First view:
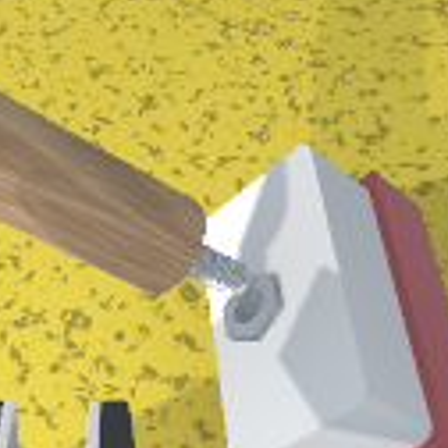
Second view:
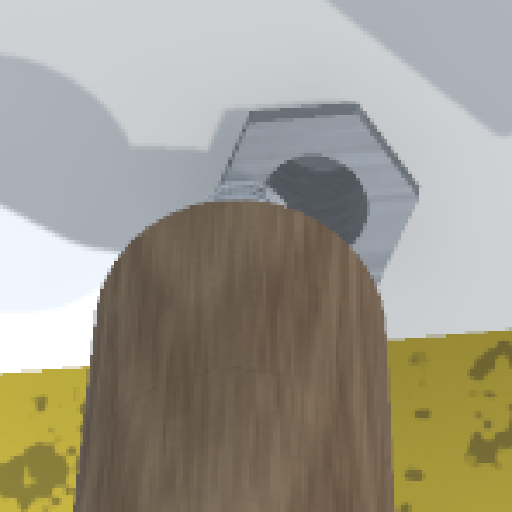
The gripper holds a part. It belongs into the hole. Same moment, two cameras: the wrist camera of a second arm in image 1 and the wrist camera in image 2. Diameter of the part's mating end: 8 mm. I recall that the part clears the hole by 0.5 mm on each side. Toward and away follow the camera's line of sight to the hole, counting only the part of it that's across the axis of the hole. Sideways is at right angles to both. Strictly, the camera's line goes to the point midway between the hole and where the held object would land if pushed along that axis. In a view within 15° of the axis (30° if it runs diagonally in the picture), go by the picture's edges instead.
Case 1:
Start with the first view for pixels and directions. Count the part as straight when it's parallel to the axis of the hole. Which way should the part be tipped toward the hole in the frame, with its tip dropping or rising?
dropping
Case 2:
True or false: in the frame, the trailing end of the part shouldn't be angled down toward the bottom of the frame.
True
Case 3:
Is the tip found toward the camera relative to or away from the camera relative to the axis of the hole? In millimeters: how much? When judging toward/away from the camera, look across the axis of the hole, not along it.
Away, 4.3 mm
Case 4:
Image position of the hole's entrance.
[248, 305]
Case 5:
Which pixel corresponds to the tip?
[238, 280]
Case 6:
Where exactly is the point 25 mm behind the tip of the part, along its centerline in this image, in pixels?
[153, 237]
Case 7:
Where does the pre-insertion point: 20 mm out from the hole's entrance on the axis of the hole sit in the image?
[184, 267]
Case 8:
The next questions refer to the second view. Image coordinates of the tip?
[244, 223]
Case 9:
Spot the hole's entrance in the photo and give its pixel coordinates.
[313, 207]
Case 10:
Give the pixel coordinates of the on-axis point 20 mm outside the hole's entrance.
[305, 307]
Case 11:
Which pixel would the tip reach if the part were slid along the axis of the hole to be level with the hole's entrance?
[246, 209]
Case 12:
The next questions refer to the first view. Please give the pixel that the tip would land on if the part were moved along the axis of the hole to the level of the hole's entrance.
[246, 286]
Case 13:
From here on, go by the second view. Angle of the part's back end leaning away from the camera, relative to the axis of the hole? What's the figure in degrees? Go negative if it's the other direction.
2
